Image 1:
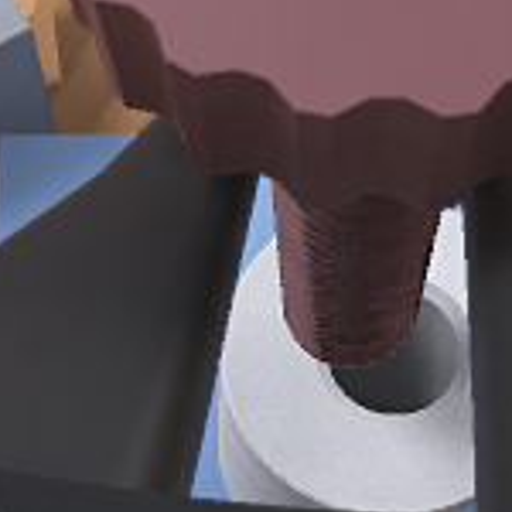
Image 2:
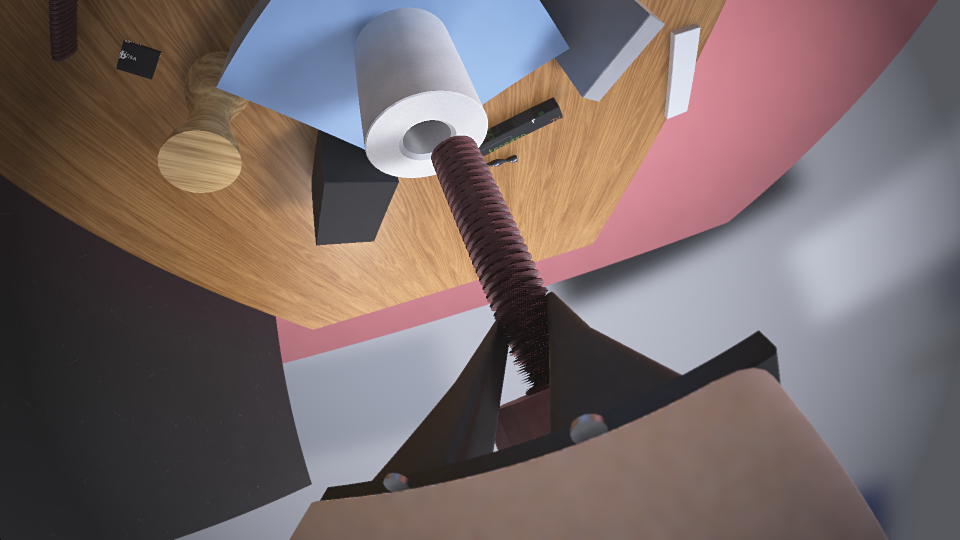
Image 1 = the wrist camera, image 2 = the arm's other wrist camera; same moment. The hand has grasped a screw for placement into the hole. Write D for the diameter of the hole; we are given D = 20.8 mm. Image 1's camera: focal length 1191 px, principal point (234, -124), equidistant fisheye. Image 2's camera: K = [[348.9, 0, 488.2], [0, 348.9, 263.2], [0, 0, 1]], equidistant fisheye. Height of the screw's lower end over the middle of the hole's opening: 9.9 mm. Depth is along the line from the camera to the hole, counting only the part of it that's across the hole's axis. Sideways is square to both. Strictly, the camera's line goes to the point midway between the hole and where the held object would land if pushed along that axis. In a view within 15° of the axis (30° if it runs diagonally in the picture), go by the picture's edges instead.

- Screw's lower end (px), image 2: (453, 151)
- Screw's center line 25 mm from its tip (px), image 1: (355, 247)
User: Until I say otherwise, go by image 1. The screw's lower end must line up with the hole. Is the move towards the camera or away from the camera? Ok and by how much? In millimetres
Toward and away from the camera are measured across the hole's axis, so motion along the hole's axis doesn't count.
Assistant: 0.1 mm towards
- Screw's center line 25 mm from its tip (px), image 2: (475, 199)
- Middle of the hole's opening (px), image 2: (428, 141)
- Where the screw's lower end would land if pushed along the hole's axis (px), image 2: (447, 134)
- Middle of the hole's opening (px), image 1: (395, 348)
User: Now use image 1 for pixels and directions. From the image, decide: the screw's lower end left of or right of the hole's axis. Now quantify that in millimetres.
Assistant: 8.7 mm left
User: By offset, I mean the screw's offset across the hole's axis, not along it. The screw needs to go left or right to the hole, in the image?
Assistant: Right
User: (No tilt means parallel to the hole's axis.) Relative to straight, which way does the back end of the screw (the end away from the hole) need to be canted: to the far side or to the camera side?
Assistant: Far side
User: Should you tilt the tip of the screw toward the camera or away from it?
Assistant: toward
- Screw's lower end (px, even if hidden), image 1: (350, 306)
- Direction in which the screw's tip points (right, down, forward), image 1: [0.06, 0.62, 0.78]
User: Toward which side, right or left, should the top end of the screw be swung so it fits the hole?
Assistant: right
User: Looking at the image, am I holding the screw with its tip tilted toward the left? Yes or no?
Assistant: No
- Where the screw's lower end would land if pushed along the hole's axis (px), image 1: (343, 326)
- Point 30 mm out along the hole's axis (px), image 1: (427, 284)
